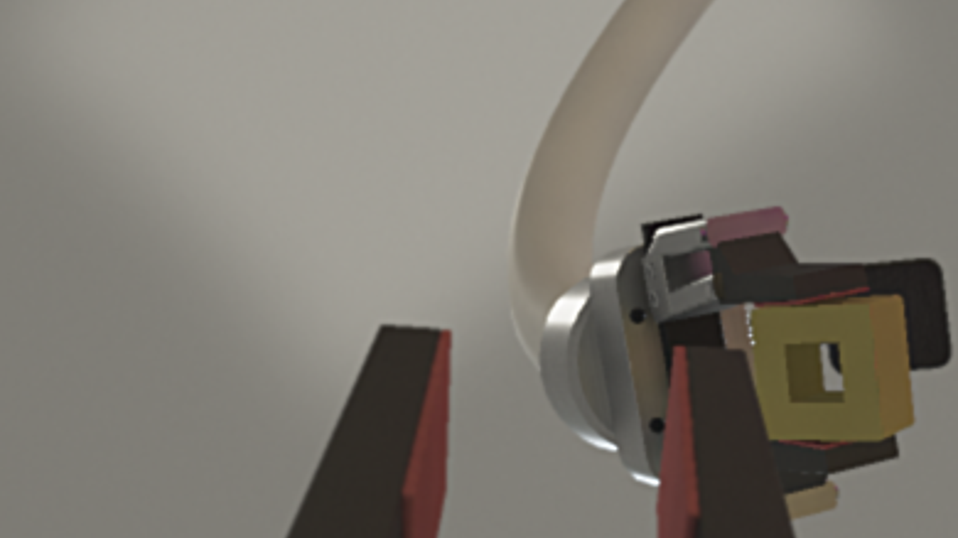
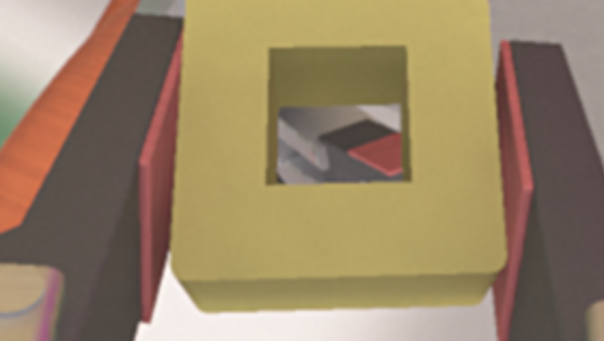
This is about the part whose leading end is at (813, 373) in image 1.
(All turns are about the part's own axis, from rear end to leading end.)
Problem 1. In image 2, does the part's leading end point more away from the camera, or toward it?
away
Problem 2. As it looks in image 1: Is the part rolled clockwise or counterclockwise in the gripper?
clockwise
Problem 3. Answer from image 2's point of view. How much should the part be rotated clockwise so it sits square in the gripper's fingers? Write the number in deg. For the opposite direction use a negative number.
4.6
